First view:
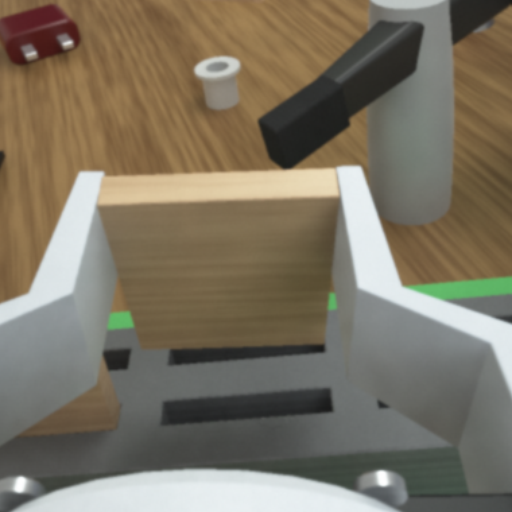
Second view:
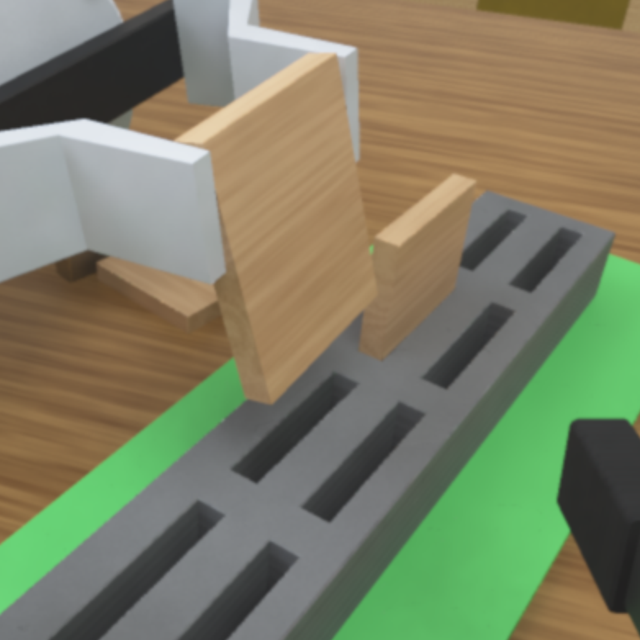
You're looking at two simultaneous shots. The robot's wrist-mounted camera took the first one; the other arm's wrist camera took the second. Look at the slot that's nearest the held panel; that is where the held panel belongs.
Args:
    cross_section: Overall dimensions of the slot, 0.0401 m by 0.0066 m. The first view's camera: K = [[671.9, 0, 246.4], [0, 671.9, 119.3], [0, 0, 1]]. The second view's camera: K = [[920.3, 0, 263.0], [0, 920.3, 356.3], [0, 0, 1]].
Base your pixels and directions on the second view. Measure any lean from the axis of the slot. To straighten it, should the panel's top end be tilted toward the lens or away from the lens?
Toward the lens, 3 degrees.

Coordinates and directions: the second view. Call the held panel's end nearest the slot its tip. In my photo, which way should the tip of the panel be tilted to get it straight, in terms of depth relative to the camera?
Away from the camera

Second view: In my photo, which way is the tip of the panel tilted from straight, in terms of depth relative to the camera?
Toward the camera

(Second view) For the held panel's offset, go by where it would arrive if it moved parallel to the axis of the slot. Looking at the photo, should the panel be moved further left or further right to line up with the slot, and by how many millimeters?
Further left, 1.8 mm

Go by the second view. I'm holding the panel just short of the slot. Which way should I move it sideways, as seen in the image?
Left.

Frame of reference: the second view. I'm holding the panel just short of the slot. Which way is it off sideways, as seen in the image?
Right.

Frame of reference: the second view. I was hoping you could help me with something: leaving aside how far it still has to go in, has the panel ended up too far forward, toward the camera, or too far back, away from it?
forward

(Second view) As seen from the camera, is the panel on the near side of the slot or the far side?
near

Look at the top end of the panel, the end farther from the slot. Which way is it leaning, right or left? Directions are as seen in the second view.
Left

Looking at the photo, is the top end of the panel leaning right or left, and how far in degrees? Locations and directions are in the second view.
Left, 15°

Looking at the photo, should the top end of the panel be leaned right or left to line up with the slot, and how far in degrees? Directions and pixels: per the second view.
Right, 15°
